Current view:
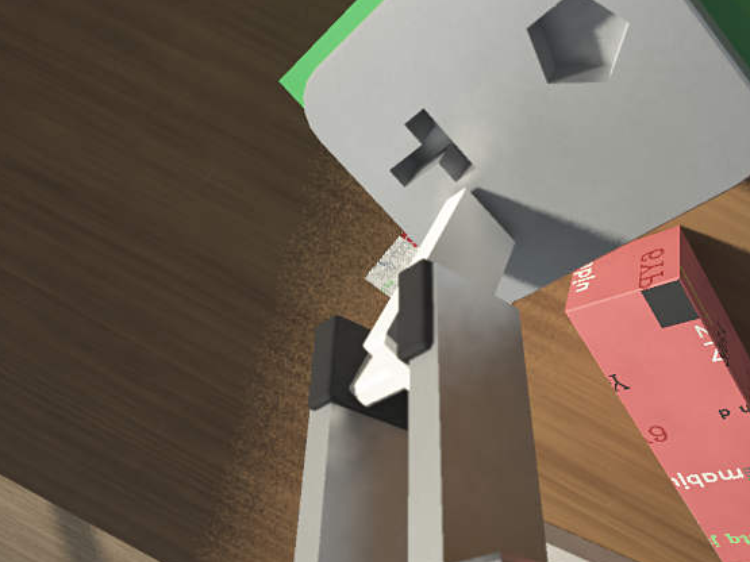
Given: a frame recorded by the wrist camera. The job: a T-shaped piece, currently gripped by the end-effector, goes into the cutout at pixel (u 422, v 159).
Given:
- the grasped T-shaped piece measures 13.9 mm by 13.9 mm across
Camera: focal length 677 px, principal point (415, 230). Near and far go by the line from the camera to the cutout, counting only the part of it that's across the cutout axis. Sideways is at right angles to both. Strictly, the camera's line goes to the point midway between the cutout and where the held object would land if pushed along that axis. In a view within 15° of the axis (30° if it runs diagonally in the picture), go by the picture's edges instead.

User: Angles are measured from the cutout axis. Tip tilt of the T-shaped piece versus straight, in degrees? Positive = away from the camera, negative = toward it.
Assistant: -2°
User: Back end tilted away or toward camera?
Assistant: away
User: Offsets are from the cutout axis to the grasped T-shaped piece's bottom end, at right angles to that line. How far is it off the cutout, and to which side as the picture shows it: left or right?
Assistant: 13.4 mm to the right
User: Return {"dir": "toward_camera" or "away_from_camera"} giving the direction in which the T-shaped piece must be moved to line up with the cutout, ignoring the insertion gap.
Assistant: {"dir": "toward_camera"}
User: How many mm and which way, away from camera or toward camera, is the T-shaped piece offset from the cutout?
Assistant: 8.6 mm away from the camera.
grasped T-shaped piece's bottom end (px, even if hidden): (465, 229)
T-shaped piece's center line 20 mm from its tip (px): (432, 294)
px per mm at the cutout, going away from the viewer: 4.7
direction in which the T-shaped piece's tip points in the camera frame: [0.33, -0.55, 0.77]
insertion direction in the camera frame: [0.31, -0.52, 0.79]
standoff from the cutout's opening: 0.4 mm
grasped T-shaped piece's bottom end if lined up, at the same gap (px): (422, 160)
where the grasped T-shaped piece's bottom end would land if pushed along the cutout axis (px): (465, 228)
